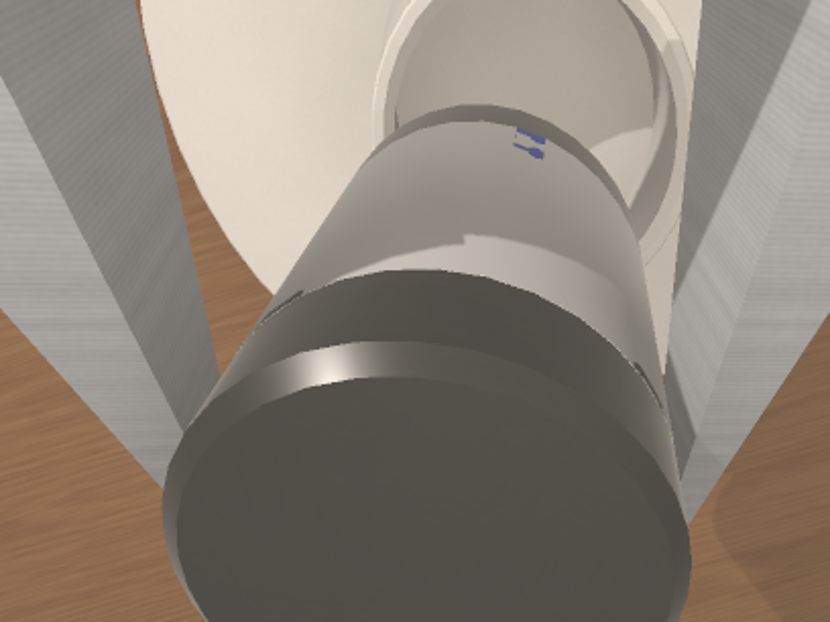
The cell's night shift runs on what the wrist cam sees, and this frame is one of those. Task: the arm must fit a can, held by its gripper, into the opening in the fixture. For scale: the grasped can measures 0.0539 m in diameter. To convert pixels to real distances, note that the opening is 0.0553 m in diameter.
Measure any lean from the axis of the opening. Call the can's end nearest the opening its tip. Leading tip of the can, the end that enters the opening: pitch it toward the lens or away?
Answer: Toward the lens
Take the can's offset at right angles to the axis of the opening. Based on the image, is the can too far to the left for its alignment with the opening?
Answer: Yes
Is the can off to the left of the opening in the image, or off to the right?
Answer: It's off to the left.
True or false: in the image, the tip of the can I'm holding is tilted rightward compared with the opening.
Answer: True
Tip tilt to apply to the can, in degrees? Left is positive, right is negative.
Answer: +8°
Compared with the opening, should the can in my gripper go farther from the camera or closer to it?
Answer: It should go closer to the camera.
